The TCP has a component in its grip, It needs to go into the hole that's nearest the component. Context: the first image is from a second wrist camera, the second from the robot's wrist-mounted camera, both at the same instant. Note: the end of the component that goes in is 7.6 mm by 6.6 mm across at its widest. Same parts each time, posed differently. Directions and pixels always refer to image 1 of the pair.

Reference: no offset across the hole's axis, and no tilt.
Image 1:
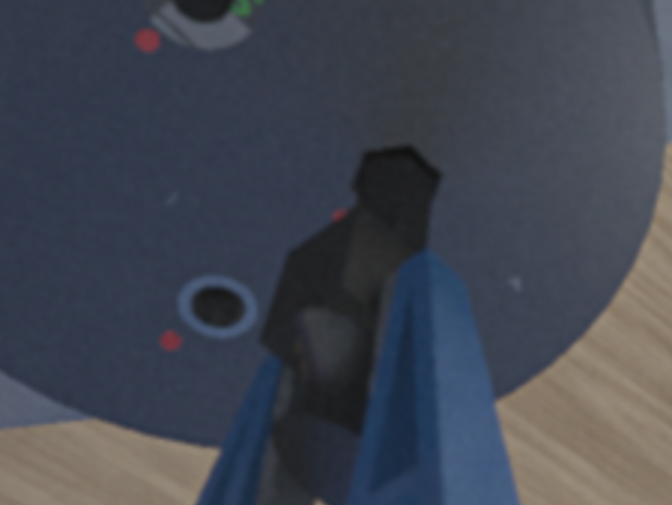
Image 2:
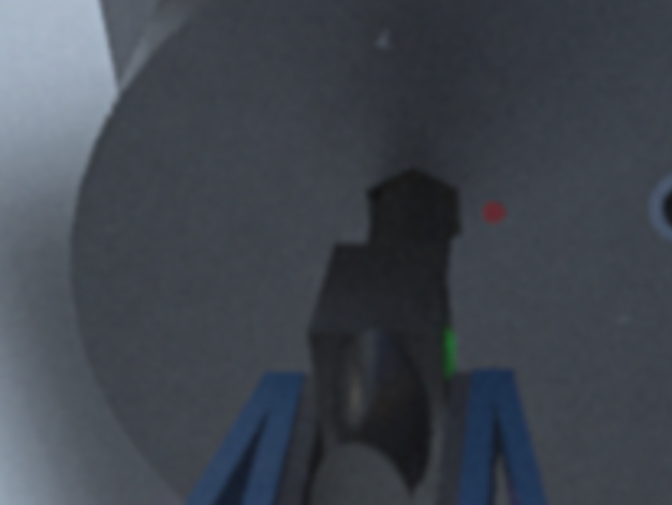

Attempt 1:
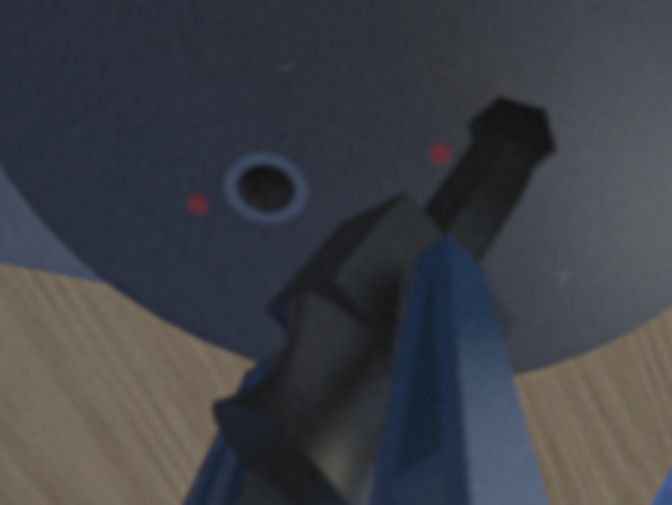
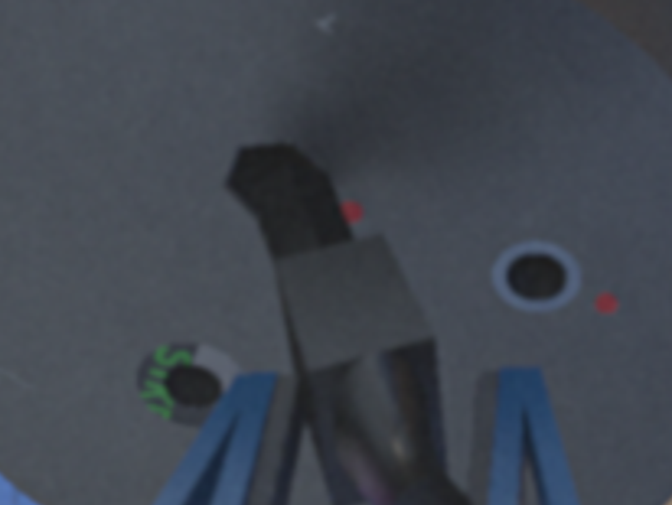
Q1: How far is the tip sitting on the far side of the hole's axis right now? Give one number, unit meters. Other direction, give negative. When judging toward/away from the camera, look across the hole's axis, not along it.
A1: 0.0017
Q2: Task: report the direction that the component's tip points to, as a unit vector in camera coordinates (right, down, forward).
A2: [0.37, -0.61, 0.70]
